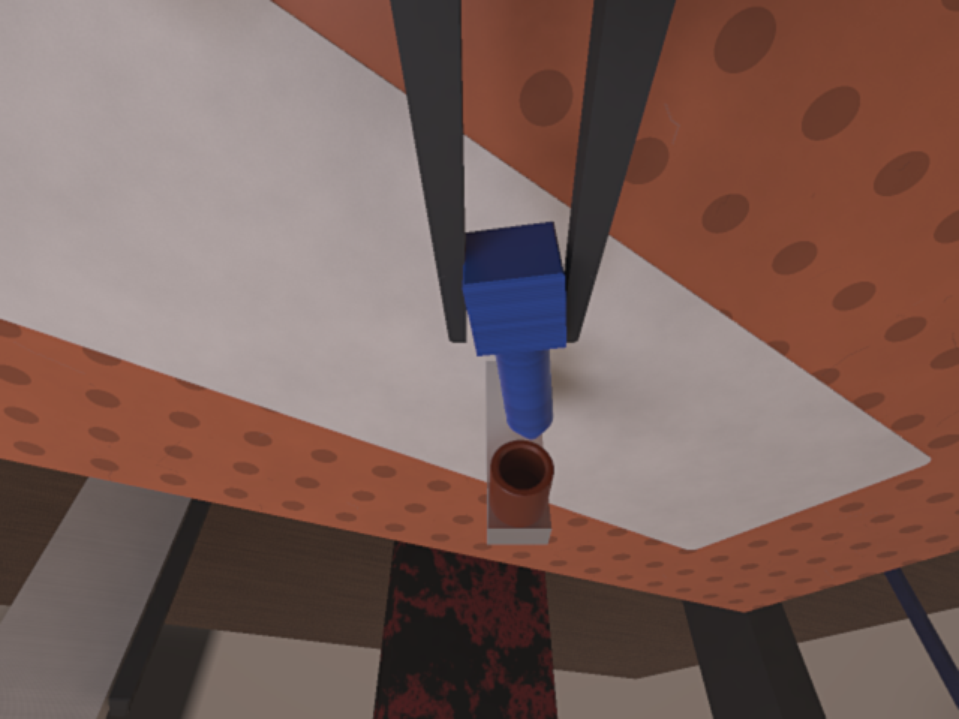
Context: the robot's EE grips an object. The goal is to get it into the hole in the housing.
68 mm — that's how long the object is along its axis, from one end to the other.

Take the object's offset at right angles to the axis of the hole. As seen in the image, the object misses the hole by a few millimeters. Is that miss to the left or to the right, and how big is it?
To the right, 2 mm
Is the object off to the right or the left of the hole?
It's off to the right.
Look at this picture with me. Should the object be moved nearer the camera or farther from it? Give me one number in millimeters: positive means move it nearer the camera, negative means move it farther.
-10 mm
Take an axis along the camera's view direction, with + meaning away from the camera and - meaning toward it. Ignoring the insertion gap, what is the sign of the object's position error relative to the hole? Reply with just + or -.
-
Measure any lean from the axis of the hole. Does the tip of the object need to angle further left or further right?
Further left
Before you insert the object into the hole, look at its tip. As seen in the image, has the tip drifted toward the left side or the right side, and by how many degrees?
The right side, 8 degrees
